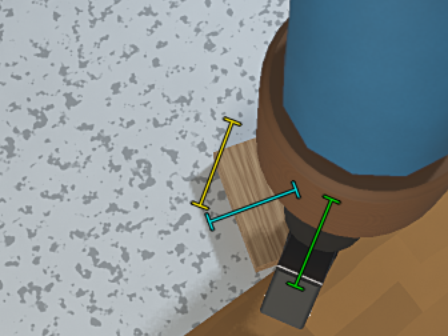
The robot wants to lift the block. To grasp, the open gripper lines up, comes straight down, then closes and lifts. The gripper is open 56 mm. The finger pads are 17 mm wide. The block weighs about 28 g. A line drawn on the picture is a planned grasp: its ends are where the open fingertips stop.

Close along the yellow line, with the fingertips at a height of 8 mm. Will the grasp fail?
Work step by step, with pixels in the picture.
Open fingertips: (200, 205) and (232, 121)
Way in: clear.
The fingers overlap it by 11 mm from their tips.
They meet a corner or a slope.
That's too steep for friction to hold.
Answer: Yes
